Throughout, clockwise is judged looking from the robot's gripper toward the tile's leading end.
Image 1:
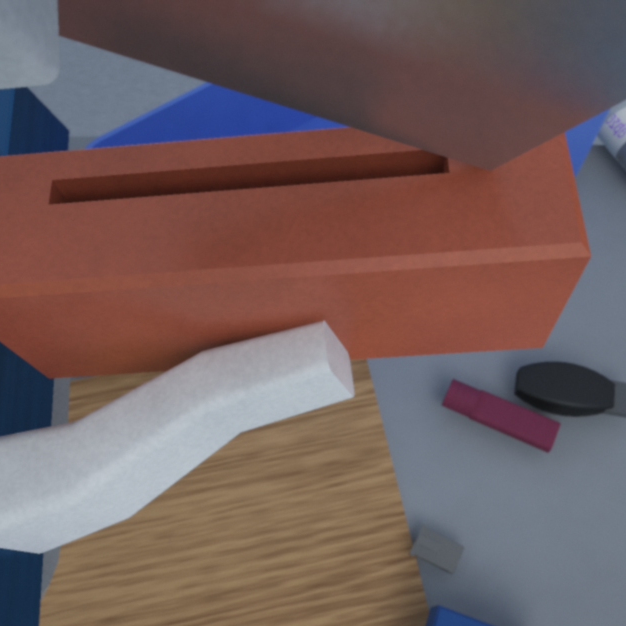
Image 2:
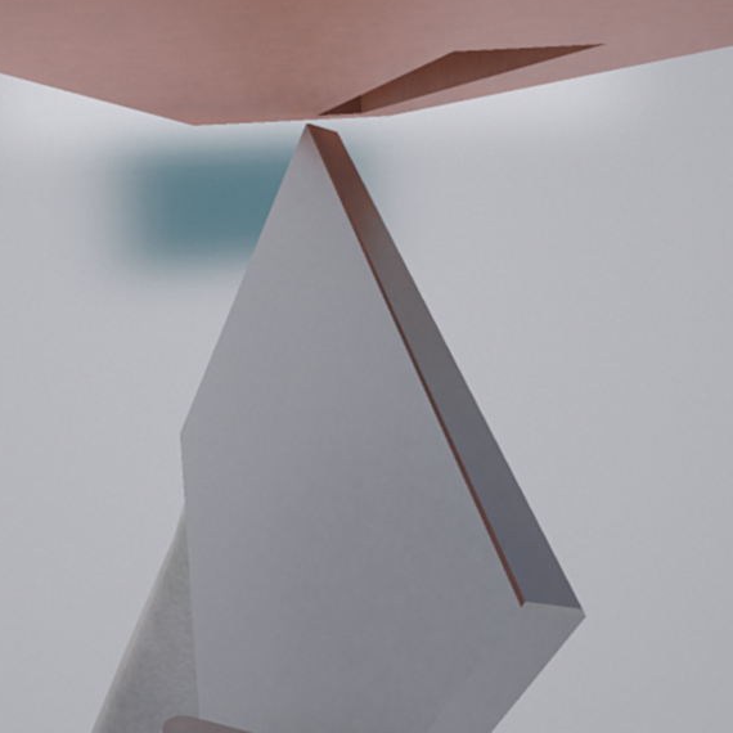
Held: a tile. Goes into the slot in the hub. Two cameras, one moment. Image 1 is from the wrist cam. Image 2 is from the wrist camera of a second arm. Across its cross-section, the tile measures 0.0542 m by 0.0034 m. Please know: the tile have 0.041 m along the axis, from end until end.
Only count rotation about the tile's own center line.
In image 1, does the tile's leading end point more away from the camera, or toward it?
away
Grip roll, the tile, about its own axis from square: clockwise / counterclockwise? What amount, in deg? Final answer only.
clockwise, 15°
